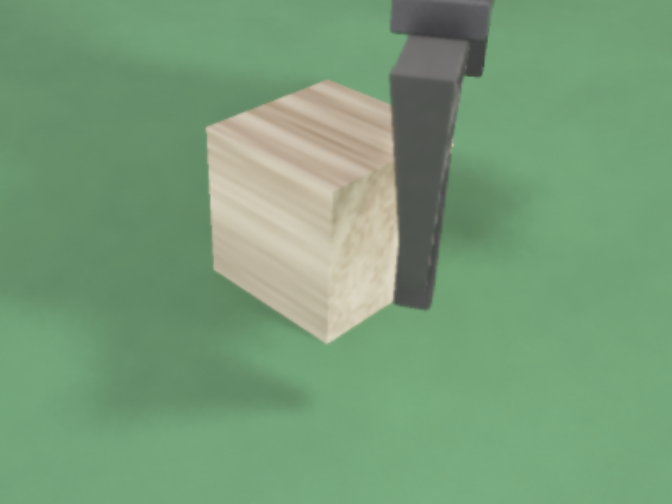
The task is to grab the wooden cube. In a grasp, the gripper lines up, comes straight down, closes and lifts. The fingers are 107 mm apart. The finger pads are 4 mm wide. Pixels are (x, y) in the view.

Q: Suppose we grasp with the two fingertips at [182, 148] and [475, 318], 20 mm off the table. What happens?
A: It's held firmly, and lifts cleanly.
